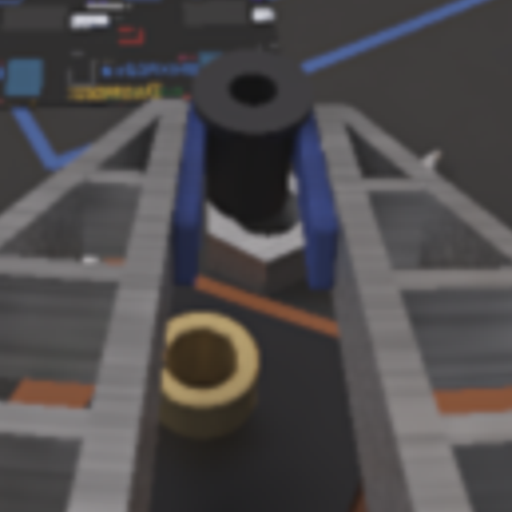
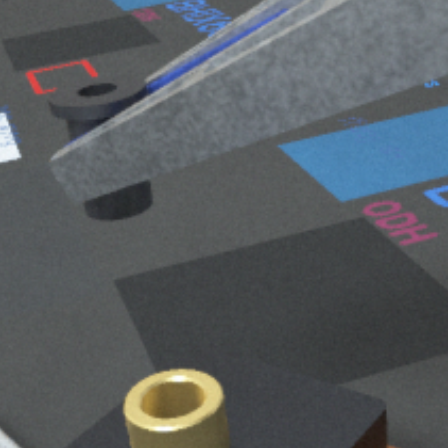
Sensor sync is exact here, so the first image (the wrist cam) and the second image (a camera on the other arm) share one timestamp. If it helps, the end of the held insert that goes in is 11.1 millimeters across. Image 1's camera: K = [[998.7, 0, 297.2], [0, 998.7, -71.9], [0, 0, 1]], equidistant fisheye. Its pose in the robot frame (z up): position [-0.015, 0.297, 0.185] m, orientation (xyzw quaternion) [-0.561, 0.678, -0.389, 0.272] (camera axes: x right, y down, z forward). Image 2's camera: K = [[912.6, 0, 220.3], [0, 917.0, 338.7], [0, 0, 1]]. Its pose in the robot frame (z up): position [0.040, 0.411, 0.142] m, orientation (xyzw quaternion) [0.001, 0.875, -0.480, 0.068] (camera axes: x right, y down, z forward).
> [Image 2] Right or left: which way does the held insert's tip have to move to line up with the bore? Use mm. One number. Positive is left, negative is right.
-2.8
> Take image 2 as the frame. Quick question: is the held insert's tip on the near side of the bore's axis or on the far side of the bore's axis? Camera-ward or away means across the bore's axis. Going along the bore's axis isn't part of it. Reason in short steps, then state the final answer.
Image 2: tip at (119,205), bore at (172,397)
Image 1: tip at (247,191), bore at (201,357)
Let g be the gap along the axis, d the offset away from image 2's camera, and s the offset to the right in image 2
s ≈ -2.8 mm
In image 2 it looks 31.7 mm out along the axis: 0.82 g + 0.58 d + 0.01 s = 31.7
In image 1 it looks 6.2 mm across the axis (right is positive): 0.93 d + 0.37 s = 6.2
Solving: g = 33.2 mm, d = 7.8 mm
Answer: far side
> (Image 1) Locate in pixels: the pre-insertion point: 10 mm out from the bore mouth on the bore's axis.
(201,321)
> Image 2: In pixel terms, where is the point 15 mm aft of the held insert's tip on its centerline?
(101,114)
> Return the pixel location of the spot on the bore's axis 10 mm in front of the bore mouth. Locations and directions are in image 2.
(163,348)
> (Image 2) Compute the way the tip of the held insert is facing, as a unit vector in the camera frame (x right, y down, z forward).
[0.12, 0.84, 0.53]
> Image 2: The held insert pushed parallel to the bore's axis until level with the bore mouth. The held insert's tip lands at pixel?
(152,375)
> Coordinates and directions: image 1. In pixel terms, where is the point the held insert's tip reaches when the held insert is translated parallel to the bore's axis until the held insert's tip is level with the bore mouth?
(240,328)
